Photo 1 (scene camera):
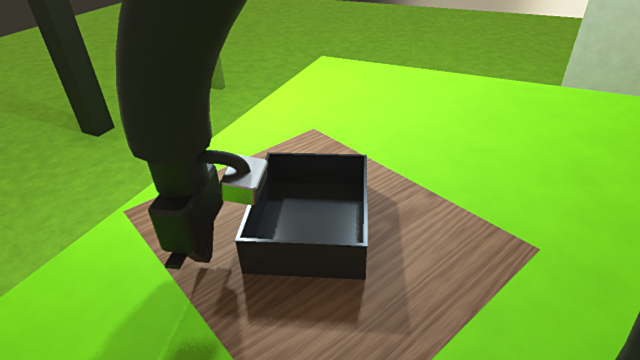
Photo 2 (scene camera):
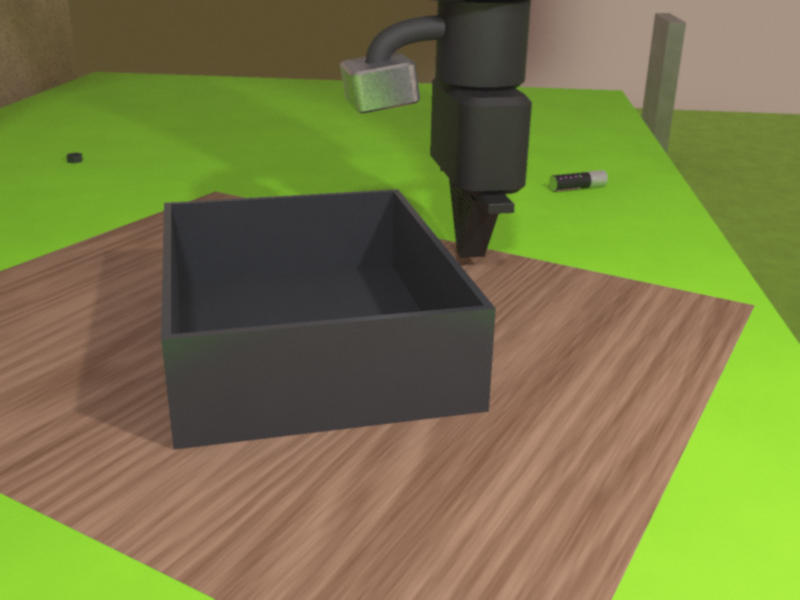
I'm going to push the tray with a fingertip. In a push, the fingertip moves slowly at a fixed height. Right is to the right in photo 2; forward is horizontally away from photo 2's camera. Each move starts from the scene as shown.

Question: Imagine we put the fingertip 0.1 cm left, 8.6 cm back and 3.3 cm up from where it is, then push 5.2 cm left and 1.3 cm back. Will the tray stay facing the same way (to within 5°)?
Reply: Yes.

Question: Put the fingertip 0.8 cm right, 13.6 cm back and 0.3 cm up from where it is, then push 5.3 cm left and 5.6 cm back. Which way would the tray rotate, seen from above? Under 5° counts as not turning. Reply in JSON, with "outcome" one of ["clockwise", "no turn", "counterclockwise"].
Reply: {"outcome": "clockwise"}

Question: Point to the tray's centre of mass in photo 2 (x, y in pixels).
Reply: (307, 309)

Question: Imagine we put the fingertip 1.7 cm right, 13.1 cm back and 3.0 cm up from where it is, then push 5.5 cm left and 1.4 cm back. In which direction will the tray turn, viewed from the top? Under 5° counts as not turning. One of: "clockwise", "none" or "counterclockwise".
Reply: clockwise

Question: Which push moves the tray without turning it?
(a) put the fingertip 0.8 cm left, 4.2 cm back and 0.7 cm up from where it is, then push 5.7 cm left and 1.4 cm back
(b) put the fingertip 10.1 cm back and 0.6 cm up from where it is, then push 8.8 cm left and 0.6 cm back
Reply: (b)

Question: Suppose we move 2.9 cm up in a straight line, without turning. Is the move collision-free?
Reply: Yes.

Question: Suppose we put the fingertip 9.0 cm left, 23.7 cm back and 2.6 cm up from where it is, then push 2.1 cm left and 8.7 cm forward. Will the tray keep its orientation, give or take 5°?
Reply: No

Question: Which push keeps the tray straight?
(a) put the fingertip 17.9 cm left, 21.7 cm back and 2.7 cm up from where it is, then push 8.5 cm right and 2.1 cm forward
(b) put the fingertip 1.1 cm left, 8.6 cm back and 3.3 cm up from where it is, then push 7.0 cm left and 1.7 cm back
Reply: (b)

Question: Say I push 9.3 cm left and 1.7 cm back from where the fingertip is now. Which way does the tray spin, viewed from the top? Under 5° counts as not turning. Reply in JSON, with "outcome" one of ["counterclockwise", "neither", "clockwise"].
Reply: {"outcome": "counterclockwise"}

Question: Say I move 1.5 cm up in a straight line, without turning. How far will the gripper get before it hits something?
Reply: All the way

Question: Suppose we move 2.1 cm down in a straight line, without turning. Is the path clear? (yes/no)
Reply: no

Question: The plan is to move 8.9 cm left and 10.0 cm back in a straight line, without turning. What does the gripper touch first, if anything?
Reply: The tray

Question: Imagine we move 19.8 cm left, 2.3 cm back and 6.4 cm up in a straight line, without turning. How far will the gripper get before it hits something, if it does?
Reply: About 3.9 cm

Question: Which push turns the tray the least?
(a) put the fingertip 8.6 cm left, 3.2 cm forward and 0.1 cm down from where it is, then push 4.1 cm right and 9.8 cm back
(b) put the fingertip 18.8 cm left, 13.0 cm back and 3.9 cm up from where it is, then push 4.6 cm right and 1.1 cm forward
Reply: (b)
